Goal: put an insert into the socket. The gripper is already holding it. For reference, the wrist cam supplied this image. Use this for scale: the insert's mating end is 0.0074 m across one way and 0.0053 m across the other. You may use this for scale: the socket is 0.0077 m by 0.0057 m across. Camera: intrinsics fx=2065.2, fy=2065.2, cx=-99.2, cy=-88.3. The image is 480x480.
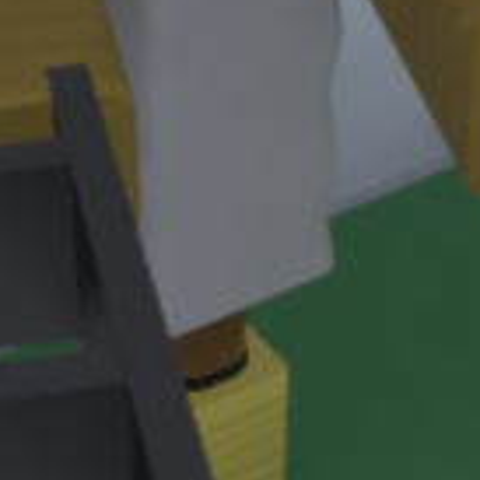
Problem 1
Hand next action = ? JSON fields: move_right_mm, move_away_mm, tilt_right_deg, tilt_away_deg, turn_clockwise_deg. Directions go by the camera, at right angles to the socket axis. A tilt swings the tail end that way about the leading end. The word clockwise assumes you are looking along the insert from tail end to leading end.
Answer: {"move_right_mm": 0.0, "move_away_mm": 0.1, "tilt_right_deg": 0, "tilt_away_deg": 0, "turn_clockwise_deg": 0}
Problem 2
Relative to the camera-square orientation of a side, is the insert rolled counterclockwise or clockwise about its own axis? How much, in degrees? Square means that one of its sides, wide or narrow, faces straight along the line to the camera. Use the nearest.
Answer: counterclockwise, 34°
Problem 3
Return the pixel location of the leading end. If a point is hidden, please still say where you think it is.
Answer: [198, 349]
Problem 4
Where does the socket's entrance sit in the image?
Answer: [198, 360]
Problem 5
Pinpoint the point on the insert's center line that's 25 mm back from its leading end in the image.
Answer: [198, 71]
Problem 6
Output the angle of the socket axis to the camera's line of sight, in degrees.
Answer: 46°
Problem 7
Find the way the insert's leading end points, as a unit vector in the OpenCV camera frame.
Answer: [0.07, 0.86, 0.51]
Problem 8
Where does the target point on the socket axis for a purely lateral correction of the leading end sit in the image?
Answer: [198, 348]
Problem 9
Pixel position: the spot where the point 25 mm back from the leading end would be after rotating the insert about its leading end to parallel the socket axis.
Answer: [198, 72]
